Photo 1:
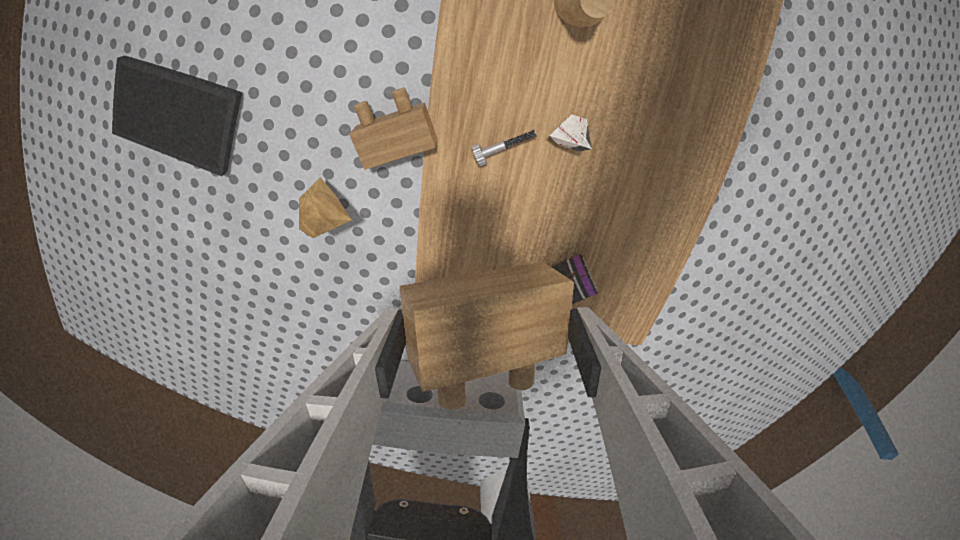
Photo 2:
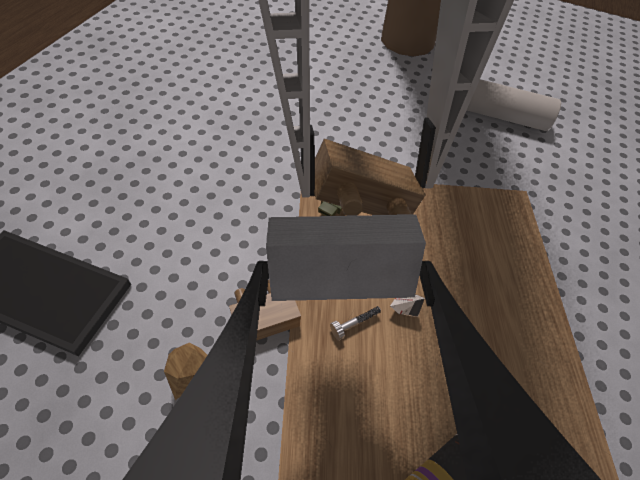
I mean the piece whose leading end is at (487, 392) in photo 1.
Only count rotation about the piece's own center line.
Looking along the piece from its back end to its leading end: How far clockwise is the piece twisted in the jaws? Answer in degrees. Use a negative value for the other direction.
-23
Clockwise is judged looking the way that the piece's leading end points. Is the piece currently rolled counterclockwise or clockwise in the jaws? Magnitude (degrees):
counterclockwise, 23°
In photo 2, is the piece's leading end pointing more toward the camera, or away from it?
toward
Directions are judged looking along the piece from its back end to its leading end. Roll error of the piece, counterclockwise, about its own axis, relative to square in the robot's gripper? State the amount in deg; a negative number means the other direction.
23
